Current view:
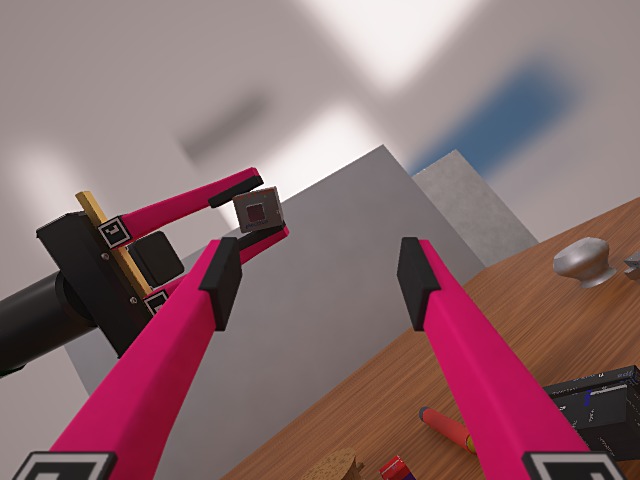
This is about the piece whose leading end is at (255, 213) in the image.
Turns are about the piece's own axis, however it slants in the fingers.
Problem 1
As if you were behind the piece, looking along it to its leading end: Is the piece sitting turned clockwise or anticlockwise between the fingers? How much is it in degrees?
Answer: Anticlockwise, 14 deg

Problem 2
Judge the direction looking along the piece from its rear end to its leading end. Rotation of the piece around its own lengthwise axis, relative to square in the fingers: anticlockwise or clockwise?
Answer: Anticlockwise

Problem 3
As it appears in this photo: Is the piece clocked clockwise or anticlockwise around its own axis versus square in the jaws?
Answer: Clockwise

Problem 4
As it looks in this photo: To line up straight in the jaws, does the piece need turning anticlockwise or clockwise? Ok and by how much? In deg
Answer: Anticlockwise, 14 deg
